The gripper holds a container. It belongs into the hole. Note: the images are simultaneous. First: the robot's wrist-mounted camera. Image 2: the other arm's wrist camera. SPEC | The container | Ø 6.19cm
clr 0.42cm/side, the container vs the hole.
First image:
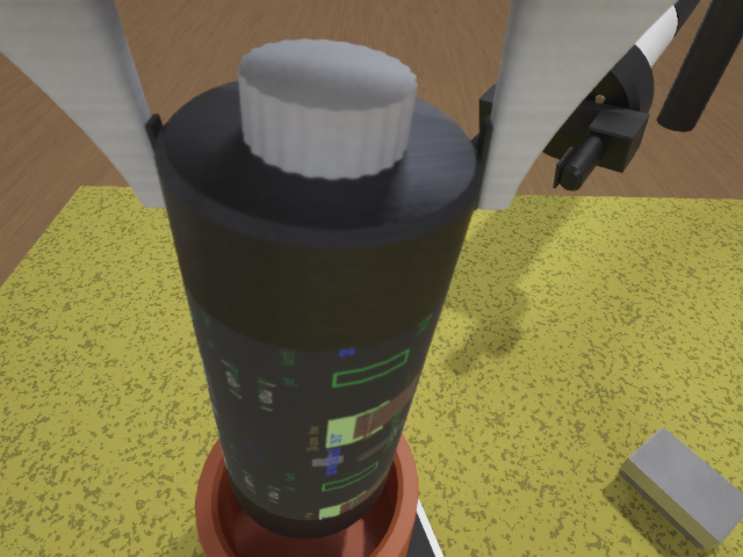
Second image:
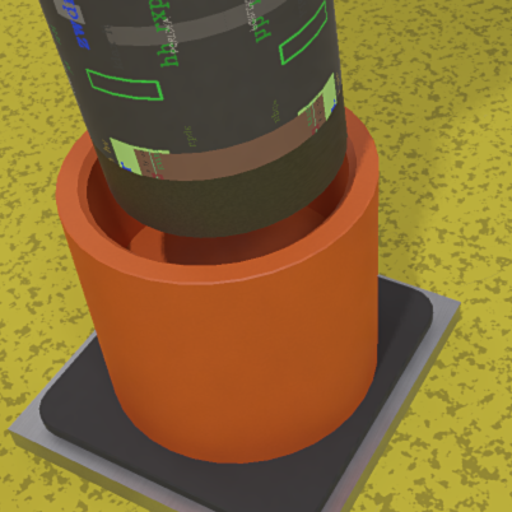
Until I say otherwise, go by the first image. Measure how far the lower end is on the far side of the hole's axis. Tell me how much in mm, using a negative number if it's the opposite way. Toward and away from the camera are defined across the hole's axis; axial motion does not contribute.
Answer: +6.5
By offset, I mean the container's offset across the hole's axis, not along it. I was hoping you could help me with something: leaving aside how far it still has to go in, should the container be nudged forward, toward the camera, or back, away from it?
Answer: forward
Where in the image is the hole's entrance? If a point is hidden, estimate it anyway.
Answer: (308, 480)
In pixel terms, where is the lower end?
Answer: (310, 454)
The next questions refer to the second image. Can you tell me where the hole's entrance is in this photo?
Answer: (216, 167)
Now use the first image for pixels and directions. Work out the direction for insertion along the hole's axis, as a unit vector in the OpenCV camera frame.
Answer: [-0.02, 0.71, 0.70]
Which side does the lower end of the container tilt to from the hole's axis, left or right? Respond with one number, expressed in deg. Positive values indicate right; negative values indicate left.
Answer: -5
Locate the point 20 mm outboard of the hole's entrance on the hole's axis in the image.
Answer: (305, 457)
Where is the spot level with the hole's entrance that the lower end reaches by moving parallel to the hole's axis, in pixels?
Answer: (311, 463)
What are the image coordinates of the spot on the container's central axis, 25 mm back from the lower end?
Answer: (312, 422)
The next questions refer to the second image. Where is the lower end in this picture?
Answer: (227, 154)
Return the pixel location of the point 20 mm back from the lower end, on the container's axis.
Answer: (212, 91)
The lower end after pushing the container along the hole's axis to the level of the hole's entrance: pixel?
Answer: (230, 179)
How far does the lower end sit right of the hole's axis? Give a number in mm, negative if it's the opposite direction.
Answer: +3.2
